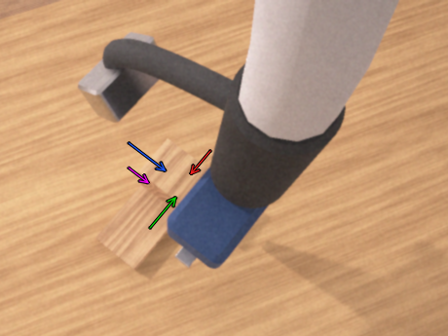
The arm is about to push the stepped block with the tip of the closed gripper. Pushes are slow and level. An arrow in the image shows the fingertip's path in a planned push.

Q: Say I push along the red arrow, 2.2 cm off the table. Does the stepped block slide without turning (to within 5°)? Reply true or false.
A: true
